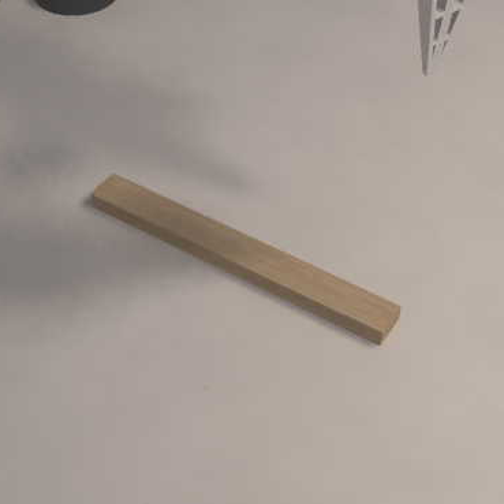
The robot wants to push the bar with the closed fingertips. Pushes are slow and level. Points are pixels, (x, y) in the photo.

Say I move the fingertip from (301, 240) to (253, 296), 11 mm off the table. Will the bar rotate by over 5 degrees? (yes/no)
yes
